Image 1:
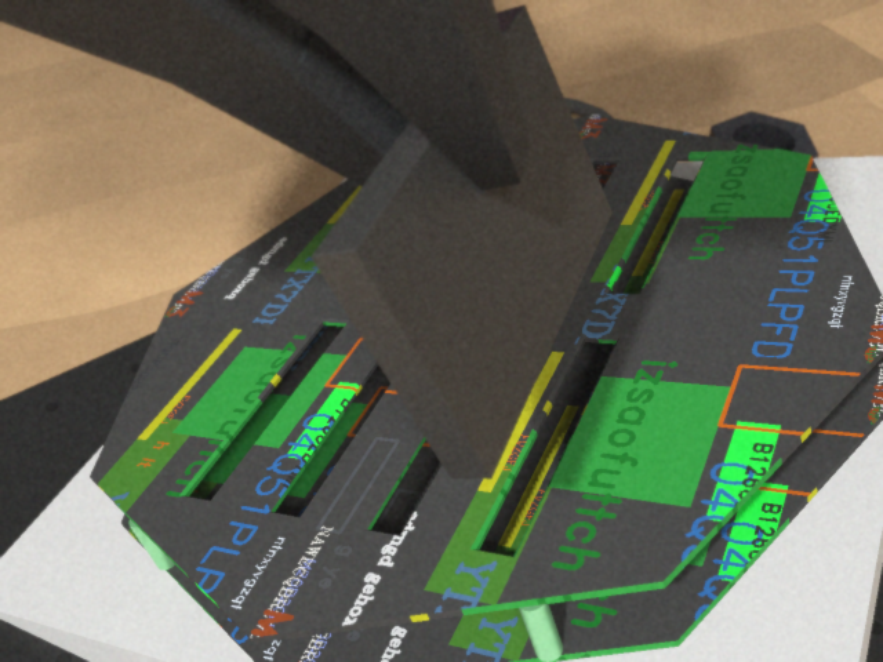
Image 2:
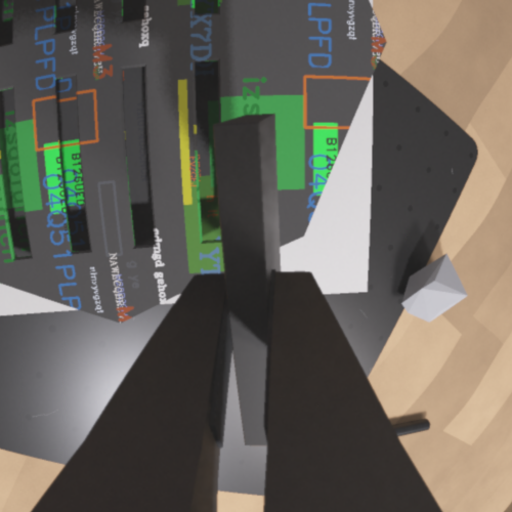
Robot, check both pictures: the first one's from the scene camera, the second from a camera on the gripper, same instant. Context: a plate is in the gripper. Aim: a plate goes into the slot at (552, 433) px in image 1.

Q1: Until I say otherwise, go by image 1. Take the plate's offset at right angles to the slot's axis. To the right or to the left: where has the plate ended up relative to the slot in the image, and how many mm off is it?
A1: To the right, 3.0 mm
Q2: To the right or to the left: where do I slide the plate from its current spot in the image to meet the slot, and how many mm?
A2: To the left, 3.0 mm
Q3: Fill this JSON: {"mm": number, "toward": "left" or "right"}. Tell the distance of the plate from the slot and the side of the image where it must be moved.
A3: {"mm": 3.0, "toward": "left"}
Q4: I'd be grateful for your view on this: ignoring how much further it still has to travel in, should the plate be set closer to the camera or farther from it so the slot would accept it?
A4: farther
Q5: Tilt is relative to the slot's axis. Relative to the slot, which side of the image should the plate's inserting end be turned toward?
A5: Left
